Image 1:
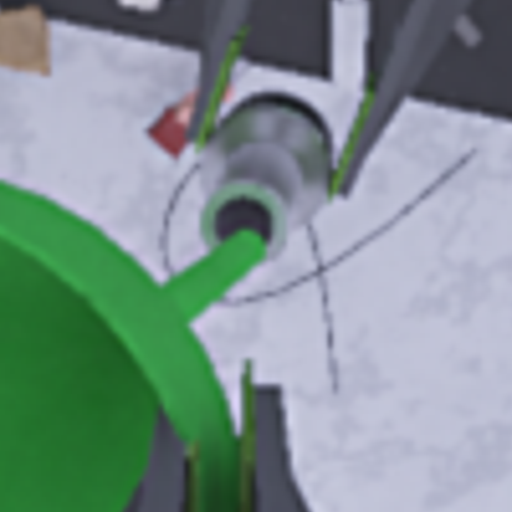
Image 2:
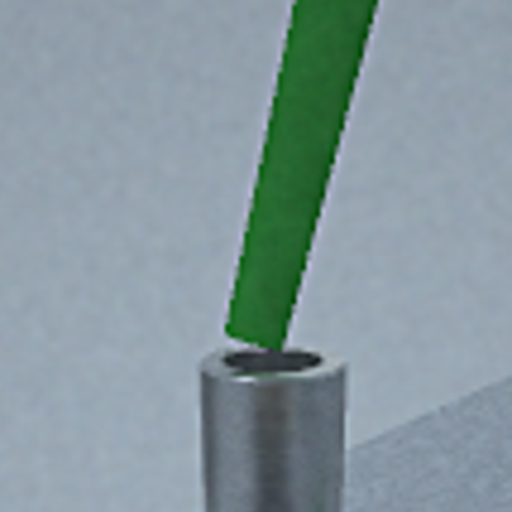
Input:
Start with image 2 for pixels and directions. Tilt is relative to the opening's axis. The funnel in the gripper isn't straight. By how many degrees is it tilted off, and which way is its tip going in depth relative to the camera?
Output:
4°, tip toward the camera

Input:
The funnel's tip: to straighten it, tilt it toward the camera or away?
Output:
Away, by 4°.

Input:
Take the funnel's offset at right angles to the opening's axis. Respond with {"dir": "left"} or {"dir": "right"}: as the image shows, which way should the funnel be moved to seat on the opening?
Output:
{"dir": "right"}

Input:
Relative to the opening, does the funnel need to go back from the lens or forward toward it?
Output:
Forward toward the lens, 3.3 mm.

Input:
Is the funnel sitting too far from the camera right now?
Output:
Yes

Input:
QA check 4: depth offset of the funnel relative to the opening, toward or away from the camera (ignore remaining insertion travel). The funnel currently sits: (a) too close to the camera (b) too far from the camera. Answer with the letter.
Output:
b

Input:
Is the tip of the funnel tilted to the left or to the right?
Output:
The tip is tilted to the left.
